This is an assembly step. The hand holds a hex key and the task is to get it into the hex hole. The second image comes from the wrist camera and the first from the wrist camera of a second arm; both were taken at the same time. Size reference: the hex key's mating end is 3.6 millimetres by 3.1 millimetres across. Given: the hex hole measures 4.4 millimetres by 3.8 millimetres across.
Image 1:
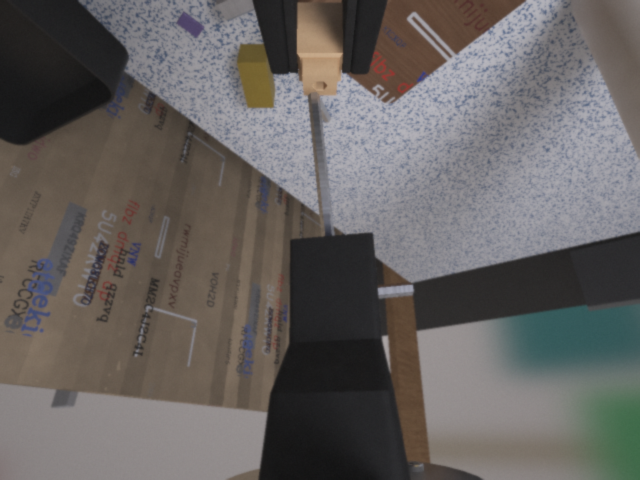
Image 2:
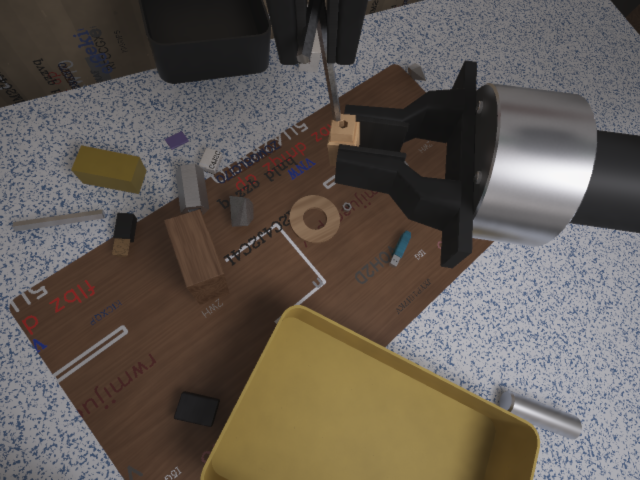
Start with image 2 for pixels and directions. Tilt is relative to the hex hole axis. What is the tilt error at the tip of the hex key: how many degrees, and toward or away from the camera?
5° away from the camera
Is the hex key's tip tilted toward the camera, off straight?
No.
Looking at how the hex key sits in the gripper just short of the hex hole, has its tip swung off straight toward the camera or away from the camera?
Its tip has swung 5° away from the camera.
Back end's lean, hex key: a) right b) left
b
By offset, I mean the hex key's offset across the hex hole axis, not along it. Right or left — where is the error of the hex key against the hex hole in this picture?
Left
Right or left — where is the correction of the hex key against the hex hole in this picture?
Right
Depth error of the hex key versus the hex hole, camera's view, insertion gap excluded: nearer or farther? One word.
farther
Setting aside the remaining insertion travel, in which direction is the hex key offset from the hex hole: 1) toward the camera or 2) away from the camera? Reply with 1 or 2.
2
